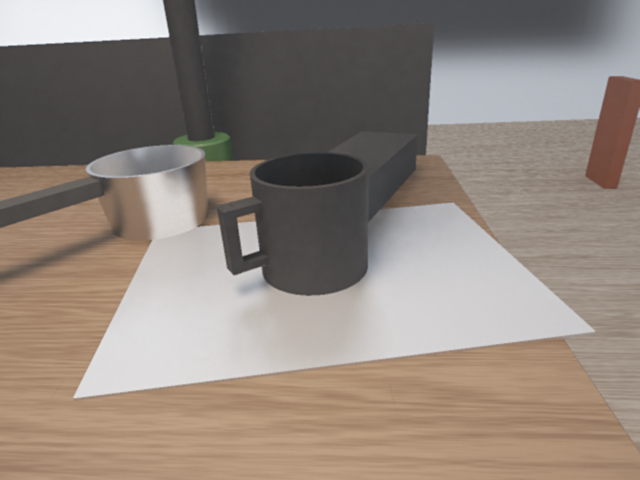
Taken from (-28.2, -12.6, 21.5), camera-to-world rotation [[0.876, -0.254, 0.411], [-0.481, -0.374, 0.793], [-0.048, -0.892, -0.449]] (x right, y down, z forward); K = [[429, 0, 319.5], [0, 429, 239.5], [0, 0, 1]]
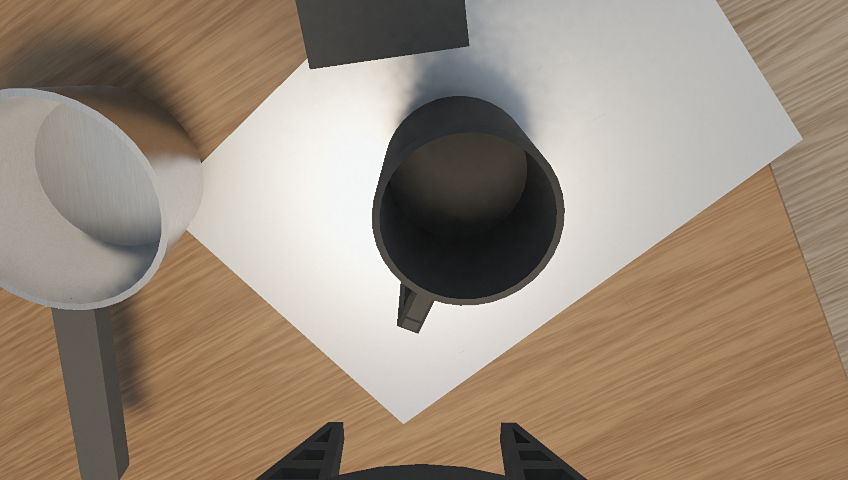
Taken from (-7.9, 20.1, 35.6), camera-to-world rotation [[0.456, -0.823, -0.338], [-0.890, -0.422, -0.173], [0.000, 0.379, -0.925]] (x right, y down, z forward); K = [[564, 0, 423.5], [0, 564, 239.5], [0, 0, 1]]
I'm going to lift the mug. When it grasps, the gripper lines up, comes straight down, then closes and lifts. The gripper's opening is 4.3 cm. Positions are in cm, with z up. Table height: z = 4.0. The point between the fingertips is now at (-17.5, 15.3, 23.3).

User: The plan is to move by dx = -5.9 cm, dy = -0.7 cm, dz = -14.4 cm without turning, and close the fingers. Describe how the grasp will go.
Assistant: The fingers miss it, and close on air.

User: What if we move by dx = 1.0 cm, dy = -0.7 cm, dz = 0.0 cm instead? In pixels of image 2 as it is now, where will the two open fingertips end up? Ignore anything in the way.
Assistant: (382, 413) and (541, 414)

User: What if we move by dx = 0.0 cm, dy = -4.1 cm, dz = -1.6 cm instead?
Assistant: (468, 442) and (606, 442)

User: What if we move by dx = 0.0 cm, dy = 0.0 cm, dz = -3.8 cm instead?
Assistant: (358, 353) and (486, 353)

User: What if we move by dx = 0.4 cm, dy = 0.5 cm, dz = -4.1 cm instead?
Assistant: (352, 332) and (480, 333)
